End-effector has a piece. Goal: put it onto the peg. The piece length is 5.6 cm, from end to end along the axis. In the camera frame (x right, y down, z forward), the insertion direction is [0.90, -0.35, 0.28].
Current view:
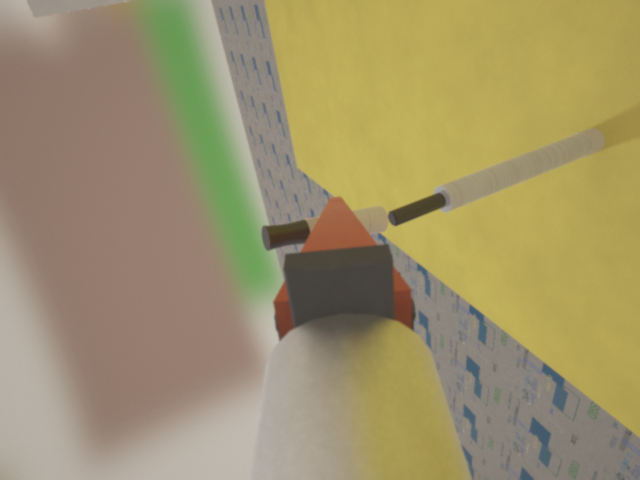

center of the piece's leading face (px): (381, 218)
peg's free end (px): (391, 219)
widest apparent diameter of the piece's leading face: 27 px
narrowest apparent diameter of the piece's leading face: 14 px
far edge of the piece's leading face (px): (374, 221)
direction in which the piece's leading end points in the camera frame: [0.90, -0.16, 0.40]
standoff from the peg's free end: 5 mm
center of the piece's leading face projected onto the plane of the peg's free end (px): (390, 215)
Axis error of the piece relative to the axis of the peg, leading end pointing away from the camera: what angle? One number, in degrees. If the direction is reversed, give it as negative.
8
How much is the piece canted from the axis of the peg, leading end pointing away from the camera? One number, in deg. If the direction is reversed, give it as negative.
8
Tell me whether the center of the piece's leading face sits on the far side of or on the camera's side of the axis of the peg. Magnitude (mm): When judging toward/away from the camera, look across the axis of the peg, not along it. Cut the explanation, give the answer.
1 mm to the camera's side
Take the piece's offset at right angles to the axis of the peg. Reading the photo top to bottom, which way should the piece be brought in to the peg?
Toward the bottom
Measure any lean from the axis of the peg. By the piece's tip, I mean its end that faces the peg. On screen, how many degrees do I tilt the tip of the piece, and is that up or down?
10°, up
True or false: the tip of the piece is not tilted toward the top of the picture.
True
